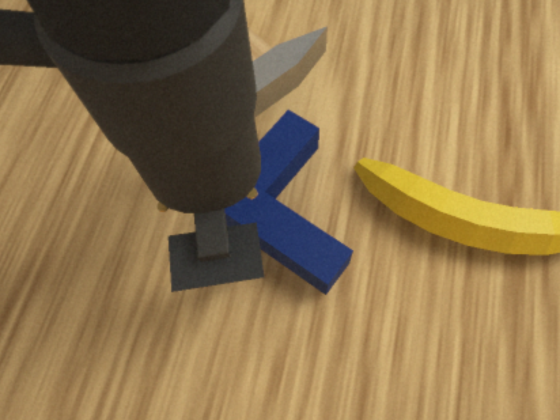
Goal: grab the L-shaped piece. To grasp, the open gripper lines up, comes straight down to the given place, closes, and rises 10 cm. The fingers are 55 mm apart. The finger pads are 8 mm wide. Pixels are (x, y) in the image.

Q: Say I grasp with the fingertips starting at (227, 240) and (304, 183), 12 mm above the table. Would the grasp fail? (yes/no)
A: no
